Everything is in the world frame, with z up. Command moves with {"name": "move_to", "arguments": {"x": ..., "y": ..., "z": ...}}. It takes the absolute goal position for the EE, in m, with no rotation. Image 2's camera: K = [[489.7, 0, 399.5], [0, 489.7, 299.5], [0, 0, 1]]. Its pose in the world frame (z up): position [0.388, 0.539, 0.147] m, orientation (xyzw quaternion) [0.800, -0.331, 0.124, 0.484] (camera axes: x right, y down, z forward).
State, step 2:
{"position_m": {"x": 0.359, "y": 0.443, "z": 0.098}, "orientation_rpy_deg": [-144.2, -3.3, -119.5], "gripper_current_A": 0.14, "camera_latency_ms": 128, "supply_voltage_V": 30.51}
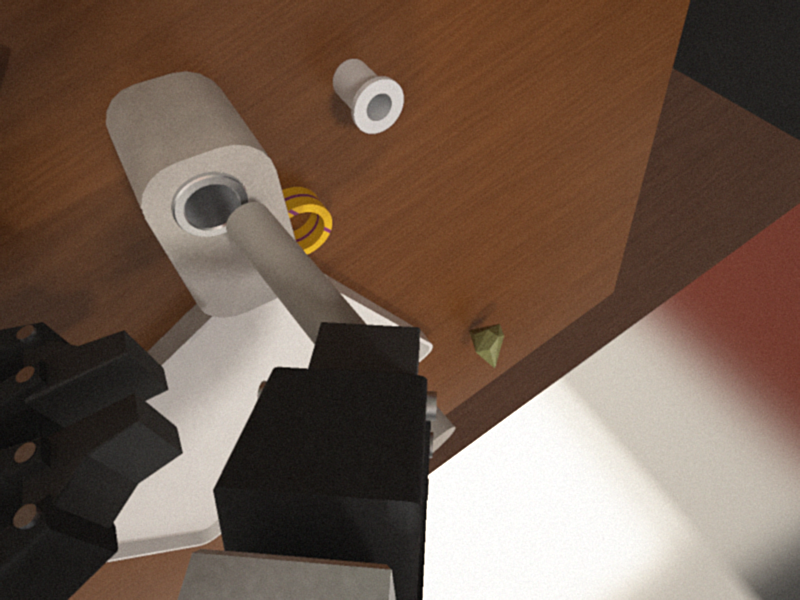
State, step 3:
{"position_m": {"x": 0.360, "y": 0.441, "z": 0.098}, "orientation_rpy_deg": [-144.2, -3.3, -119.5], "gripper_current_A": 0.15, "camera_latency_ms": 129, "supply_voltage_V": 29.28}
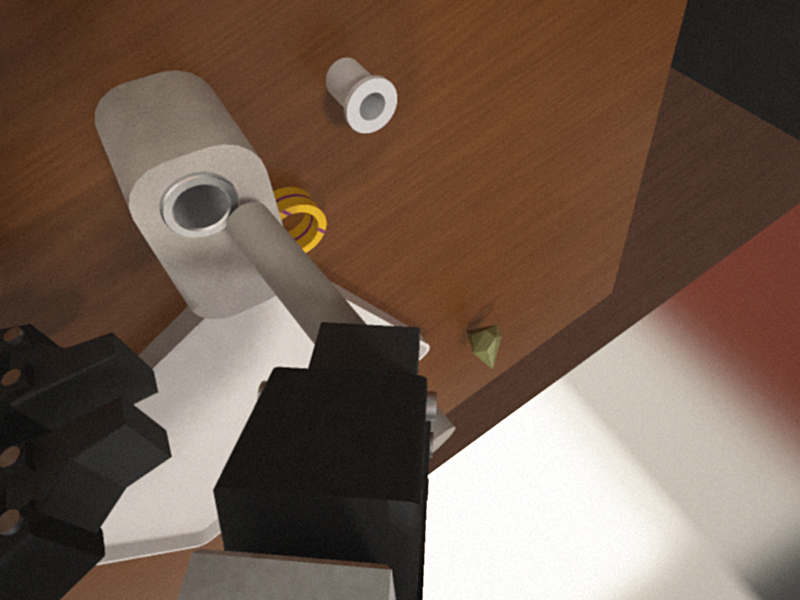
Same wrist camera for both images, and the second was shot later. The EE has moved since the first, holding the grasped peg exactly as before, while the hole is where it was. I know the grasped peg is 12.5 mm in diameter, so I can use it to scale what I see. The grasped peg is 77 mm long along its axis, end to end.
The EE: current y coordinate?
0.441 m
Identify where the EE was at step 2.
{"x": 0.359, "y": 0.443, "z": 0.098}
